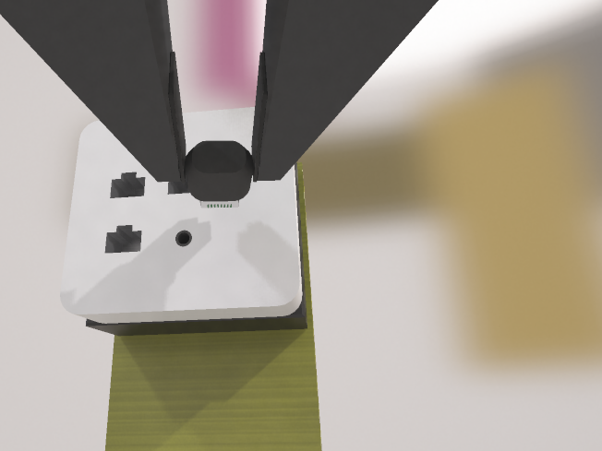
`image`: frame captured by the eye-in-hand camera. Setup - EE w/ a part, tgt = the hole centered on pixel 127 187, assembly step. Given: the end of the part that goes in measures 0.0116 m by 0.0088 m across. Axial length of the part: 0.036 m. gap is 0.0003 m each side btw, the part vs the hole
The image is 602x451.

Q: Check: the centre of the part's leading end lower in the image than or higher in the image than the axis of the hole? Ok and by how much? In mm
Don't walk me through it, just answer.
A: 9.3 mm lower

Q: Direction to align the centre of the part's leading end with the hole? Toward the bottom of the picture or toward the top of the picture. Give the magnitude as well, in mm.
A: 9.3 mm up

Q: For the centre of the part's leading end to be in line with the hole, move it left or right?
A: Left

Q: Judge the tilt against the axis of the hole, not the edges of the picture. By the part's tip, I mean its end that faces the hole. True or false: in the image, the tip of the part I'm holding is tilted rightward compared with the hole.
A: False

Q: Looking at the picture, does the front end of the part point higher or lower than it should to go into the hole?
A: higher

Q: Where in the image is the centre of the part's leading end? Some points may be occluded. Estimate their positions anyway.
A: (219, 197)

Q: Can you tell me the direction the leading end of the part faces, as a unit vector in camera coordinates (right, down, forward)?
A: [-0.06, 0.32, 0.95]

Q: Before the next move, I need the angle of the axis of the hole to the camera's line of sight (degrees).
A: 30

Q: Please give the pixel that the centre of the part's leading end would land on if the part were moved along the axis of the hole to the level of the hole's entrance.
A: (225, 208)
